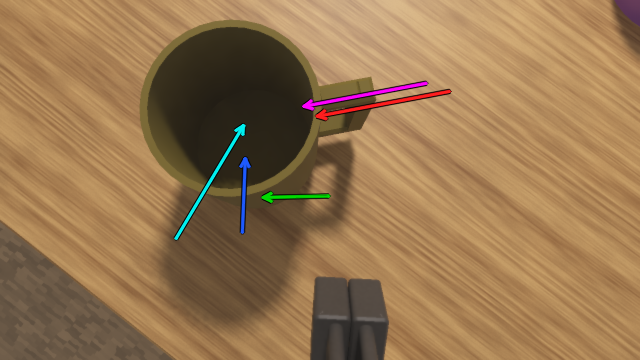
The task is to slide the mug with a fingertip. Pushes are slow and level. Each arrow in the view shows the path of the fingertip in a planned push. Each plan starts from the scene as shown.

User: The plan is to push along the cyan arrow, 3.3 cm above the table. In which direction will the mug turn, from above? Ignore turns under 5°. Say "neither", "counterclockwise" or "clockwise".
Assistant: clockwise

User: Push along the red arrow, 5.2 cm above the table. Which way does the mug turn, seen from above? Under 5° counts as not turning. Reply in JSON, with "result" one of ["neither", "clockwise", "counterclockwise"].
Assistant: {"result": "neither"}
